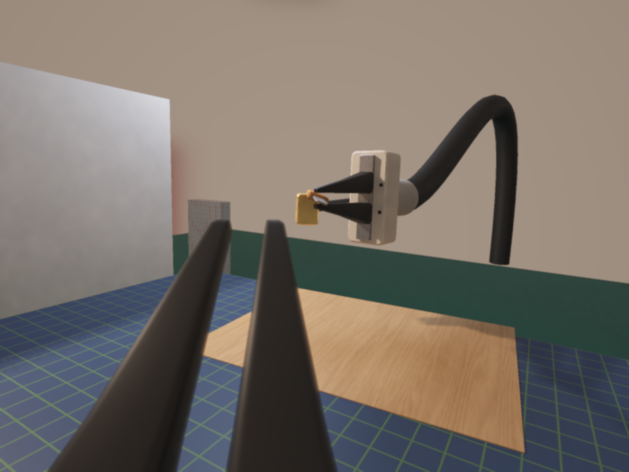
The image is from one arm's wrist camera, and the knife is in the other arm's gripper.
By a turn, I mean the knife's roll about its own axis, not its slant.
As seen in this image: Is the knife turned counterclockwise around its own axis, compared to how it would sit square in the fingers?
No
